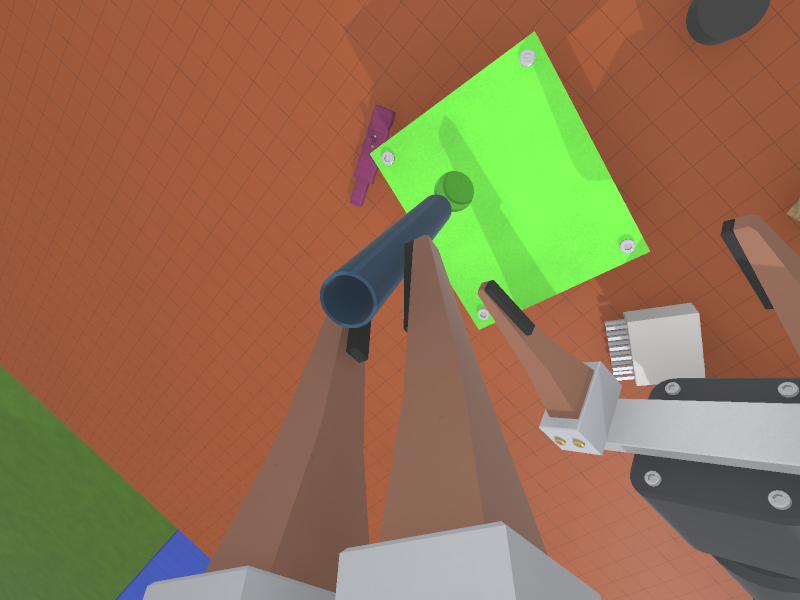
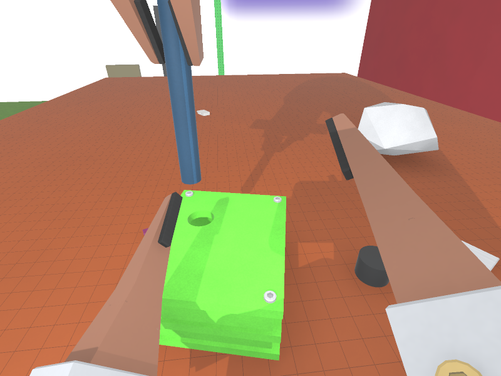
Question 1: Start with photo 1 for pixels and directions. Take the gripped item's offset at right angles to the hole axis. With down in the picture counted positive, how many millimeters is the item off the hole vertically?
2.2 mm
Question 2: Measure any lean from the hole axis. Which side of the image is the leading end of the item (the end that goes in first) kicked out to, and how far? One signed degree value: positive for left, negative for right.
2°
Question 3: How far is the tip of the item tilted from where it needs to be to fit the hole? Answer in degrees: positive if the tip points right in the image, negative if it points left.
-2°
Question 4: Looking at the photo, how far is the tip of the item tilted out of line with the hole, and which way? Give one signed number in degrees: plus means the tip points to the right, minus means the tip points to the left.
-2°
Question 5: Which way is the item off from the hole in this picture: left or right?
left
